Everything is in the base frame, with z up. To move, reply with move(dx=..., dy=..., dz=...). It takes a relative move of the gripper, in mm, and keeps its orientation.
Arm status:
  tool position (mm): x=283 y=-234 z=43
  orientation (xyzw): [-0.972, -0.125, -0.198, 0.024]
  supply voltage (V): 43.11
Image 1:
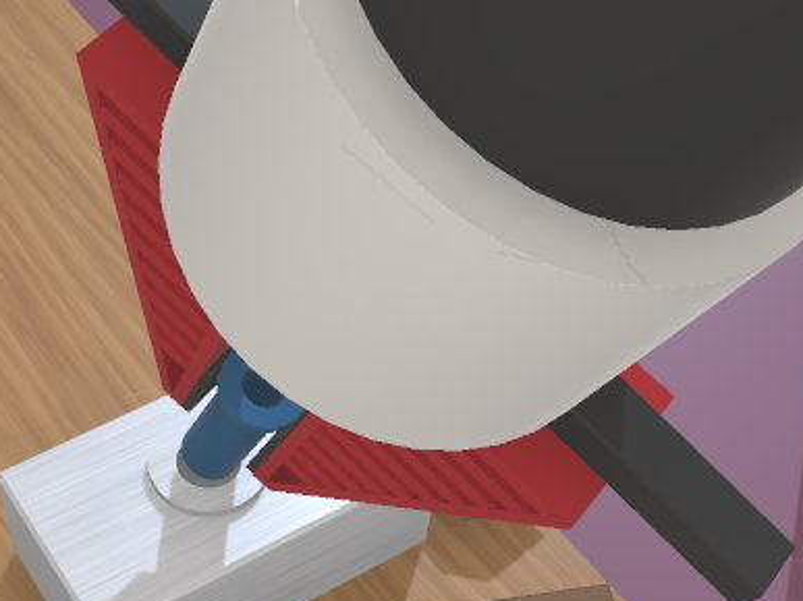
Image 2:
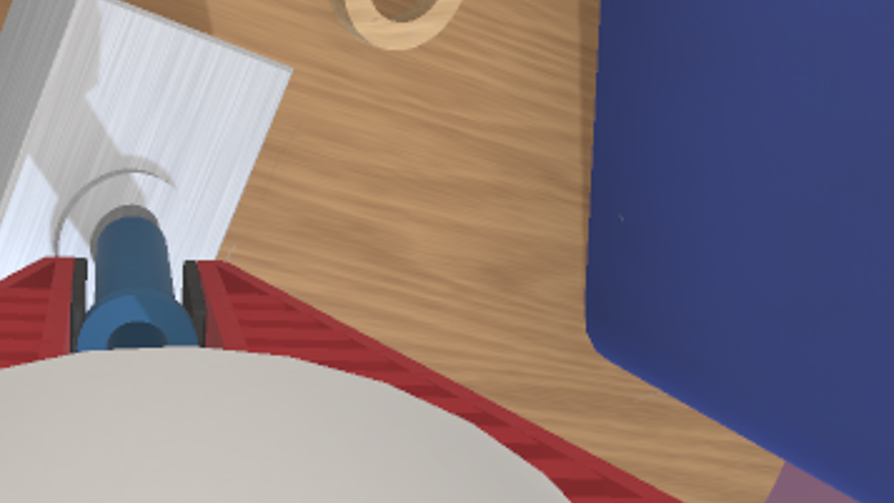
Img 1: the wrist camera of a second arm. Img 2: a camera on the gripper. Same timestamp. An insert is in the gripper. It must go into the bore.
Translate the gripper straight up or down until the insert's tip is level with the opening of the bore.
move(dx=0, dy=0, dz=-2)
